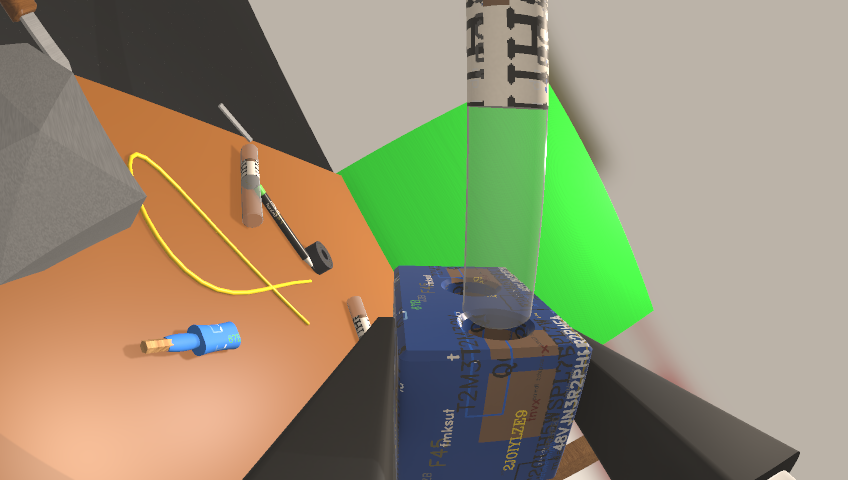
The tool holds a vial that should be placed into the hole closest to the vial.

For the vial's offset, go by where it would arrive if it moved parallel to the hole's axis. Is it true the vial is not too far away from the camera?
Yes
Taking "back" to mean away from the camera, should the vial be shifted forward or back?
back
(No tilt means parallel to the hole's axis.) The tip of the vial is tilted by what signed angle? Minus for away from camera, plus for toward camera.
-8.9°
